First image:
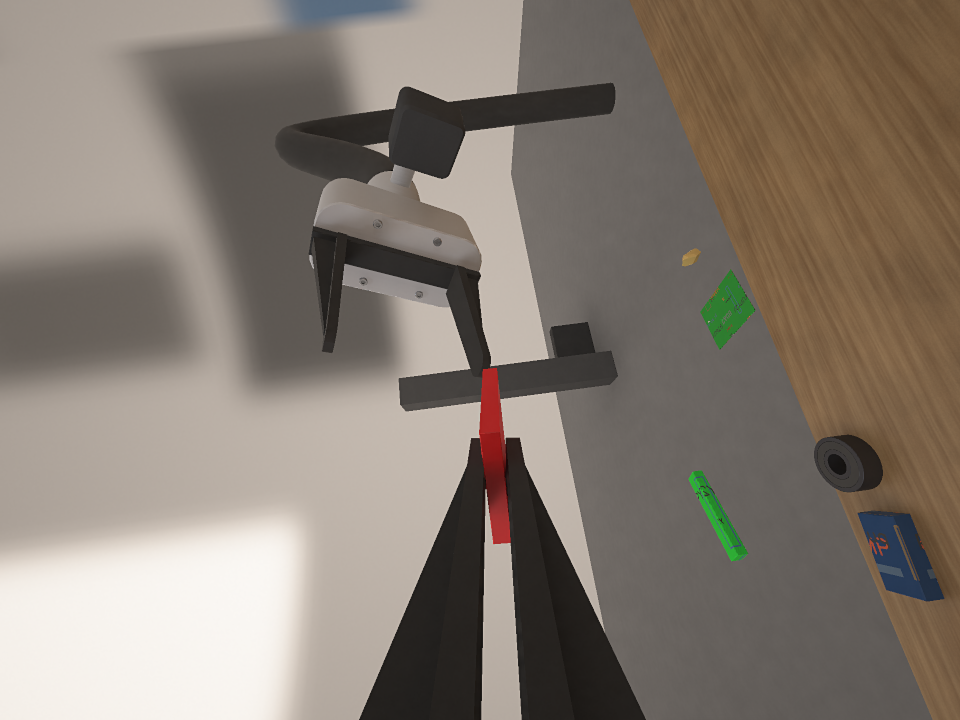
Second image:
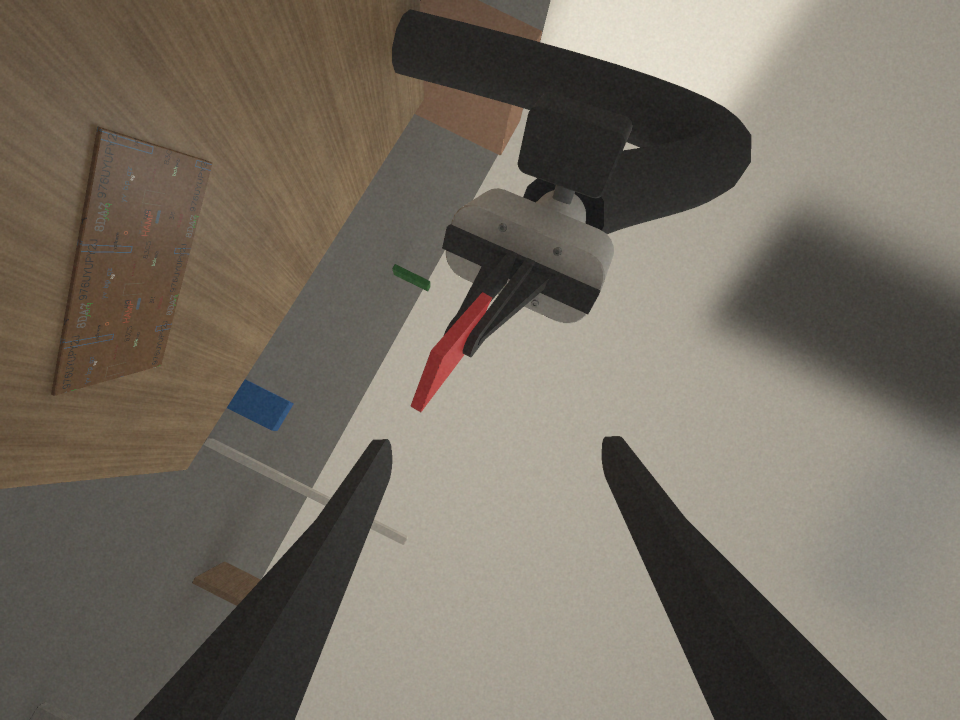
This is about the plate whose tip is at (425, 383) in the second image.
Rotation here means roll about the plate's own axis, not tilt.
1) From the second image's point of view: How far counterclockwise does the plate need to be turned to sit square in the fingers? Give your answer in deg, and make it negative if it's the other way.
5
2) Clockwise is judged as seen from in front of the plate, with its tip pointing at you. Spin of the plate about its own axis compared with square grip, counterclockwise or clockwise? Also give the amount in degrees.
clockwise, 5°
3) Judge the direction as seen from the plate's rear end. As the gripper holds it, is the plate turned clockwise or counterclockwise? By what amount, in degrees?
counterclockwise, 5°
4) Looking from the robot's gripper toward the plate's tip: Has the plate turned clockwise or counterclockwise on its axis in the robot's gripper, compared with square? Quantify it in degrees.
counterclockwise, 5°
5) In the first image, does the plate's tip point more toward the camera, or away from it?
away
